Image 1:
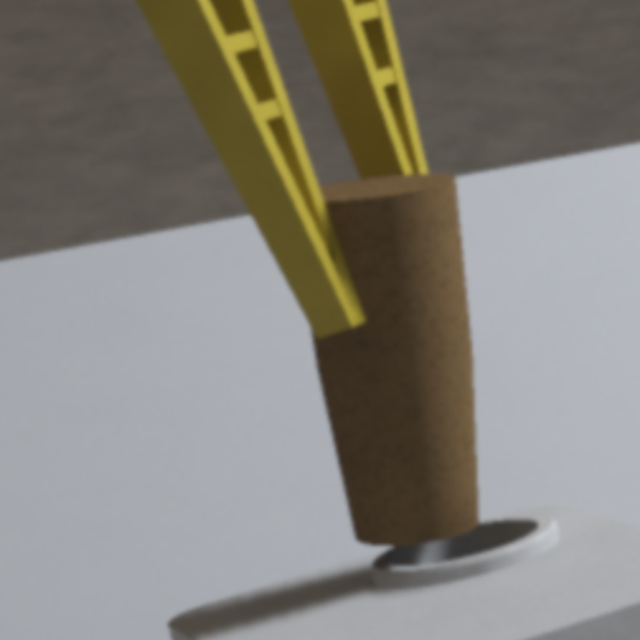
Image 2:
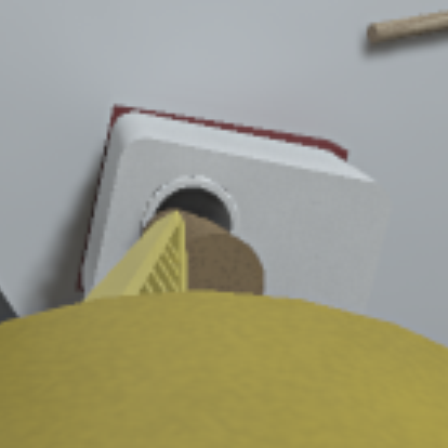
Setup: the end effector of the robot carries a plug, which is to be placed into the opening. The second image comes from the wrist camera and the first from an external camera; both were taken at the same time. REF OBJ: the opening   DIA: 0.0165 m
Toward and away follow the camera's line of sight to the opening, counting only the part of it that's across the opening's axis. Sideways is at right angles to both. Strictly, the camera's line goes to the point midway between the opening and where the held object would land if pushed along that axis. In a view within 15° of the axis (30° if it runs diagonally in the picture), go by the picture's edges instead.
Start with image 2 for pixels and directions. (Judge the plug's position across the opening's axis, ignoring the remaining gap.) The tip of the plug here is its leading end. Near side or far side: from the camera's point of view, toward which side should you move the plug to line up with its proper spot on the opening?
Near side

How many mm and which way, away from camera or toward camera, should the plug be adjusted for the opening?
0.7 mm toward the camera.

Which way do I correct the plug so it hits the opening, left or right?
right

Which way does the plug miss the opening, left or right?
left

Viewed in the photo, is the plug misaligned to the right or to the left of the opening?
Left

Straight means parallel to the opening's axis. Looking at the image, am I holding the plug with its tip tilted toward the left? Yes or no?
Yes

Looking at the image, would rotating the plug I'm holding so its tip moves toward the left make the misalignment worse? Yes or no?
Yes
